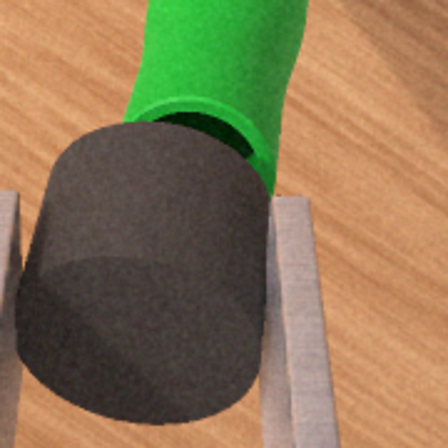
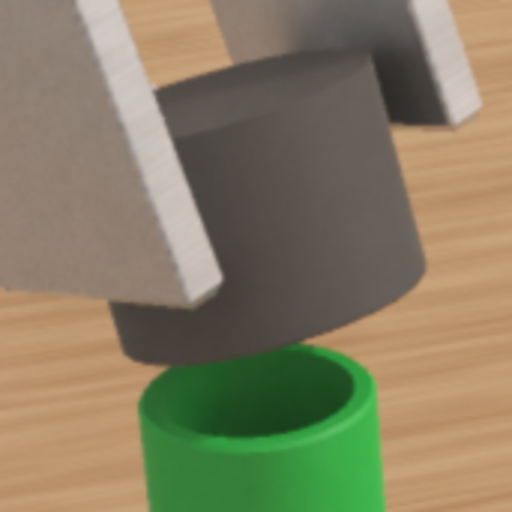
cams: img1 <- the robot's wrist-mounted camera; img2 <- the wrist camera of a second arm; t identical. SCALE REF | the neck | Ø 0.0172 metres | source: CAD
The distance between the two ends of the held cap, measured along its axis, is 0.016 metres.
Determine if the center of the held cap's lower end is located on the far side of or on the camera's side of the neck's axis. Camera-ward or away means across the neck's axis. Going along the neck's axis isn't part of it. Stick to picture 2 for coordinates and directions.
far side
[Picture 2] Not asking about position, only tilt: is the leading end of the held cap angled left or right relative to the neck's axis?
right
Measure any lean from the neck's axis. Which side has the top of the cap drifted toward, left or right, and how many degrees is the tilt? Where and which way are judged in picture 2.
Left, 10°
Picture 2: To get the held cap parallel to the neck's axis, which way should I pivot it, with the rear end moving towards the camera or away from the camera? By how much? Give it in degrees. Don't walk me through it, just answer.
11° towards
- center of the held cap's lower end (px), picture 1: (159, 203)
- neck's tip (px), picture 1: (192, 173)
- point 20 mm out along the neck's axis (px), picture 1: (165, 298)
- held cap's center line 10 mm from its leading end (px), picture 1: (144, 288)
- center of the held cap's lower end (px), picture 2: (275, 310)
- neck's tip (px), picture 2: (256, 392)
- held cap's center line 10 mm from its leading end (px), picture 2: (237, 177)
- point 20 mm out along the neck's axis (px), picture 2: (233, 133)
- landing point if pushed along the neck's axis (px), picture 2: (281, 378)
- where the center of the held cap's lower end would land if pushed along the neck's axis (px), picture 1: (166, 173)
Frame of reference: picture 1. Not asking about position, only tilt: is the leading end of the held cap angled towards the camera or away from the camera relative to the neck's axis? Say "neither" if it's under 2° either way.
towards
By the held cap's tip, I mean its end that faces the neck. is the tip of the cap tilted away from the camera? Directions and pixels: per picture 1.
no
